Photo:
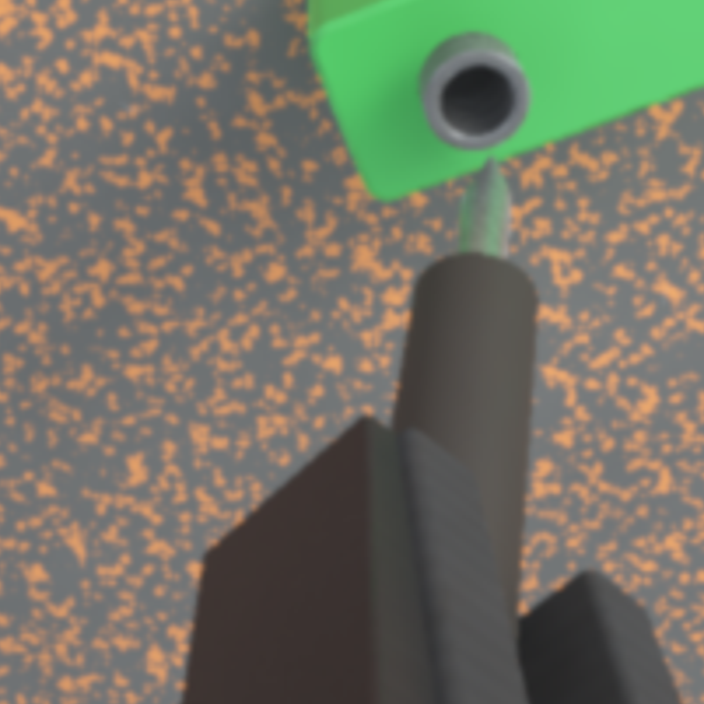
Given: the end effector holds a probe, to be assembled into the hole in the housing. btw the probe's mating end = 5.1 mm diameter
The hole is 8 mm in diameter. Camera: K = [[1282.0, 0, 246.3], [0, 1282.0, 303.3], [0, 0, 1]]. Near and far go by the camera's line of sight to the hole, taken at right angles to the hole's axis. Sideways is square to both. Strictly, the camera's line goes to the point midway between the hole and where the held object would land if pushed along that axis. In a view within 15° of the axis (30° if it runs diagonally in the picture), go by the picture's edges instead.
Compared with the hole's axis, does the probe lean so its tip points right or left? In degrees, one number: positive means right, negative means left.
15
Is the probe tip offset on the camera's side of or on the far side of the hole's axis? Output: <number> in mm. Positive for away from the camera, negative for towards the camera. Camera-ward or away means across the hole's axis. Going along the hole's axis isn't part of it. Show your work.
Tip at (491, 158), hole at (477, 102)
Gap along the axis ≈ 1.2 mm
Pushed straight in, it lands at (490, 153)
Its miss has a component of 52.3 px away from the camera
Scale that way ≈ 8.64 px/mm
Offset = 52.3 / 8.64 = 6.1 mm
Answer: 6.1
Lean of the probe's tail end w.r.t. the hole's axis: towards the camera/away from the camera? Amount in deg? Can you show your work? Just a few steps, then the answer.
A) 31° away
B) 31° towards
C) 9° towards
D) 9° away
Tip at (491, 158)
30 mm back along its center line: (469, 350)
If it were straight, that would be at (538, 288)
The difference has a component of 44.5 px away from the camera
At about 9.74 px/mm, that's 44.5 / 9.74 = 4.6 mm
Its tail end leans asin(4.6 / 30) = 9° that way, so its tip points towards the camera
Answer: D
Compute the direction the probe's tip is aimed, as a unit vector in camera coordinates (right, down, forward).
[0.21, -0.67, 0.72]
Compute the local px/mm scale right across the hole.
9.6
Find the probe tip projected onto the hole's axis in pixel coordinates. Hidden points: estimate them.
(479, 106)
